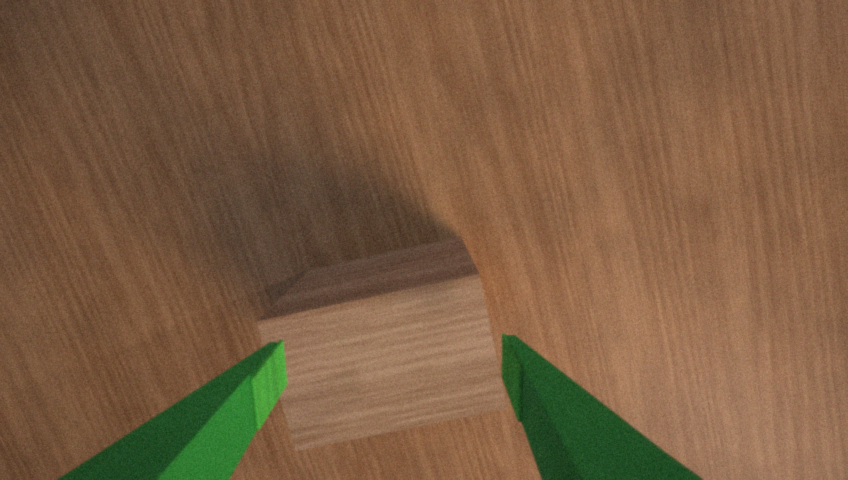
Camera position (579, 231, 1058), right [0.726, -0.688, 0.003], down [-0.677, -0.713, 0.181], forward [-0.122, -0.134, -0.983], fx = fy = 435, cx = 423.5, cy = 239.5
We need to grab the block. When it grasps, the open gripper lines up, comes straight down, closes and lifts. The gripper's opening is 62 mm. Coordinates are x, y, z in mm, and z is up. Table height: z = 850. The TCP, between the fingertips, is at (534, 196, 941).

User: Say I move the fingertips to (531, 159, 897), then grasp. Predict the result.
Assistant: A finger hits the block on the way in.
